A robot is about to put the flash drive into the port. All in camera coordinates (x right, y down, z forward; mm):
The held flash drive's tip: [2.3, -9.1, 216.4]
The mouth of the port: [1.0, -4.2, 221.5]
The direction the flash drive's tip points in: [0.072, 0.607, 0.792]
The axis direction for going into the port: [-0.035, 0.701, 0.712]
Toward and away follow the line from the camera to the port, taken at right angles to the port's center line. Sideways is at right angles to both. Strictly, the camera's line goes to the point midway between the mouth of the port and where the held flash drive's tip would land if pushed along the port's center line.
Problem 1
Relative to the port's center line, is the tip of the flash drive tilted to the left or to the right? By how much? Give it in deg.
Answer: Right, 5.8°
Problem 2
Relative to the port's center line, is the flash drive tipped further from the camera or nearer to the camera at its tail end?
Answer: Nearer
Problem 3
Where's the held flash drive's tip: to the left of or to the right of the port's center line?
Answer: Right
